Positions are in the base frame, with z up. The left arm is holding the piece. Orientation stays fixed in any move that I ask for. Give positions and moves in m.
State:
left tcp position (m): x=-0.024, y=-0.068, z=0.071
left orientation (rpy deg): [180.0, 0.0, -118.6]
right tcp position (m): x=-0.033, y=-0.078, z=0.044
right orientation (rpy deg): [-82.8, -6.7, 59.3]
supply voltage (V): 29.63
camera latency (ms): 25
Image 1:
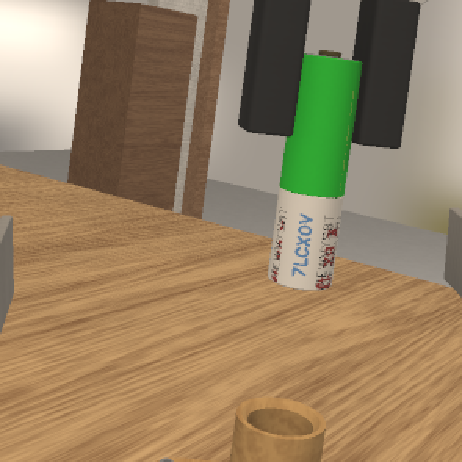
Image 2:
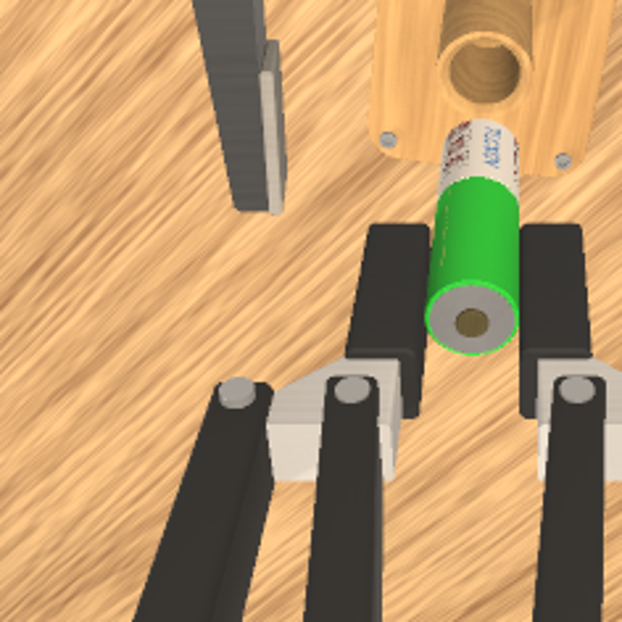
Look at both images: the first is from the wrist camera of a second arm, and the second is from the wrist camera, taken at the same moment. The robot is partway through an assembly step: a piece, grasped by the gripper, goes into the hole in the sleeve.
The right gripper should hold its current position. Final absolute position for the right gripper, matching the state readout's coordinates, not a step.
x=-0.033, y=-0.078, z=0.044
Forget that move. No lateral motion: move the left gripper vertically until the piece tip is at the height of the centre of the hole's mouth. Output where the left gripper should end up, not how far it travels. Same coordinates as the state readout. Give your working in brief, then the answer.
Now at x=-0.024, y=-0.068, z=0.071
Move by x=0.000, y=0.000, z=-0.031
x: -0.024 + 0.000 = -0.024
y: -0.068 + 0.000 = -0.068
z: 0.071 - 0.031 = 0.040
=> x=-0.024, y=-0.068, z=0.040
